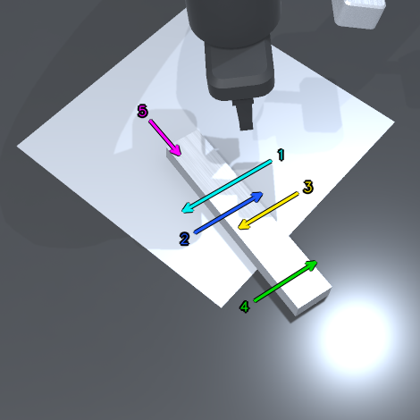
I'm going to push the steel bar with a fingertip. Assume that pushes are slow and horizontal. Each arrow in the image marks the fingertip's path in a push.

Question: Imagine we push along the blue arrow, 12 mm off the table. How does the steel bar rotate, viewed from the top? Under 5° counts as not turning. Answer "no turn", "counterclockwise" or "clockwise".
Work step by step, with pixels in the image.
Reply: The push goes from [195, 232] to [260, 194].
In the image, it goes mostly right.
The center of mass is at [243, 217].
The push's line passes above the center of mass.
Pushing right, above the center of mass, turns it clockwise.
Answer: clockwise
